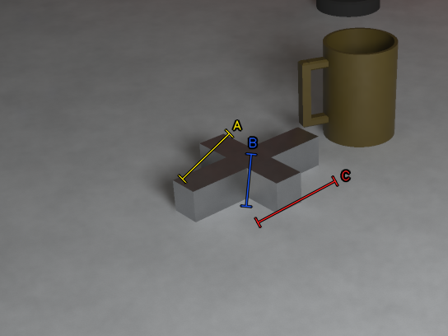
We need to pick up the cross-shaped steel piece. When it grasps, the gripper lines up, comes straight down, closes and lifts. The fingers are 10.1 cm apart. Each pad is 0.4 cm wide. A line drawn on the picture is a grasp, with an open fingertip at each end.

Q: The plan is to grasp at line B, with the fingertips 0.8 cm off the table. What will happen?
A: It's held firmly, and lifts cleanly.
